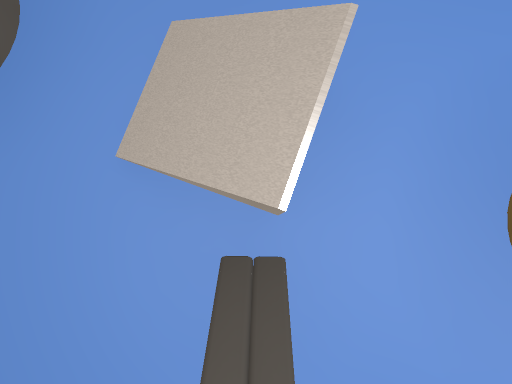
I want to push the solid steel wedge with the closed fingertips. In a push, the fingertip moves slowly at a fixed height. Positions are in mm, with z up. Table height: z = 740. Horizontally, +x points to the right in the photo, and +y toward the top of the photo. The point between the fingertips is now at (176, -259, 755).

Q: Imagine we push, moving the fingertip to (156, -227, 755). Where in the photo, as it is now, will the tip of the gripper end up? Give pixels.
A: (192, 161)

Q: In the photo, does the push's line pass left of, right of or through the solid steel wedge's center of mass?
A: Left of it

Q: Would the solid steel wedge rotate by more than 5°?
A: Yes.

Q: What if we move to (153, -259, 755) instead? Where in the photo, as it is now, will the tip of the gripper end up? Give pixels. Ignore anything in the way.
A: (181, 263)

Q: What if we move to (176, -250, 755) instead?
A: (253, 234)

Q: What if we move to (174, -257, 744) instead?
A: (251, 255)
